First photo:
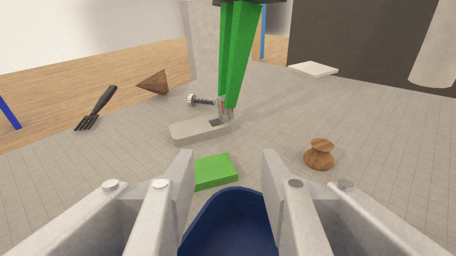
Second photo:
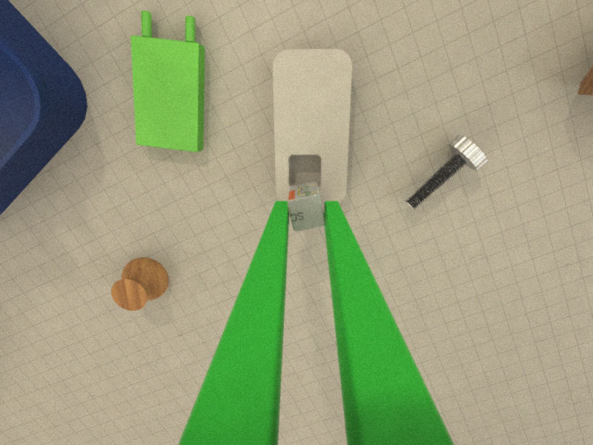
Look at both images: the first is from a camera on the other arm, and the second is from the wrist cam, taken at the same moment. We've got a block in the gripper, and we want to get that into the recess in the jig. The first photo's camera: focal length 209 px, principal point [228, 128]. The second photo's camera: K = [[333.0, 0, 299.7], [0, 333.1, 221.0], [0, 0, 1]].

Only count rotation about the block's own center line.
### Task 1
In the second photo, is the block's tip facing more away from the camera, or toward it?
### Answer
away
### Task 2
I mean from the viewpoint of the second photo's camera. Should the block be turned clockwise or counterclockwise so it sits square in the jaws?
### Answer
clockwise
